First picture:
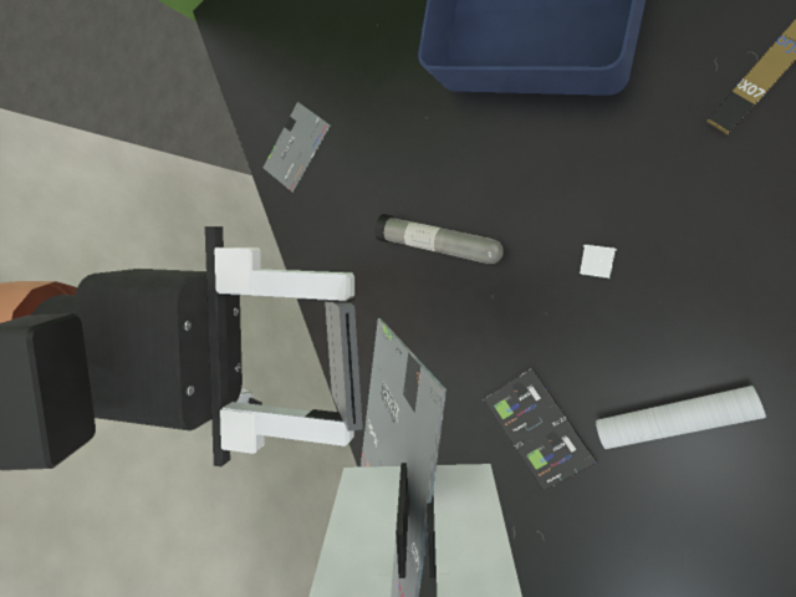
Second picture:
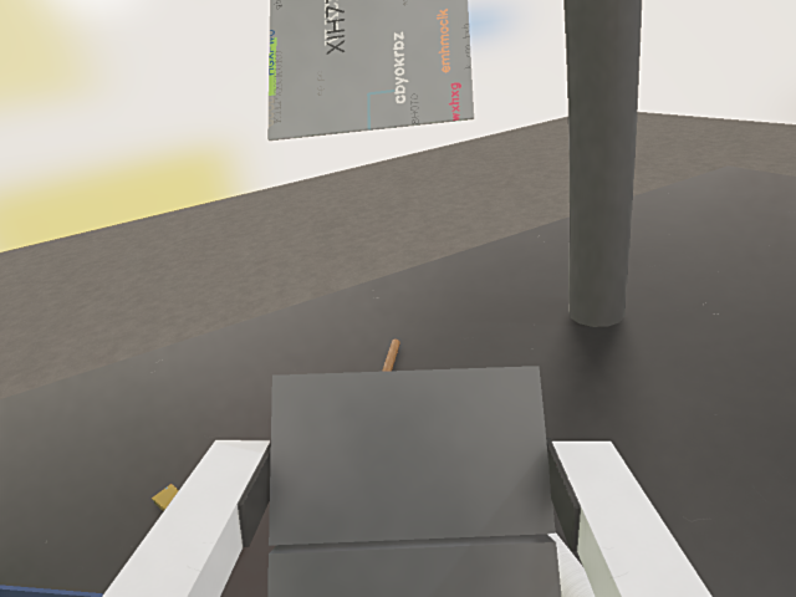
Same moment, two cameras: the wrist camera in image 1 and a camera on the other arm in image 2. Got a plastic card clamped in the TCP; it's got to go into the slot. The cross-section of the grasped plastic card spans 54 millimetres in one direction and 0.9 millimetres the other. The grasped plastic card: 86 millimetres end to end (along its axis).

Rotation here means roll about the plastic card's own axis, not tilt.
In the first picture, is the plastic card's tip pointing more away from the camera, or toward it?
Away

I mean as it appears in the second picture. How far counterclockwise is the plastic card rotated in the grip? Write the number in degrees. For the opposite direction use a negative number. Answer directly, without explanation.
10

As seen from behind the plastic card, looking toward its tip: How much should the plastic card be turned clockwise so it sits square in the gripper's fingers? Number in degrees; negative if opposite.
-10

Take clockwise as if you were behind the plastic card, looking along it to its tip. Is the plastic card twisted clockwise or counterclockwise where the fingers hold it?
Clockwise

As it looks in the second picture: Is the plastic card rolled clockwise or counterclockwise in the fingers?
Counterclockwise
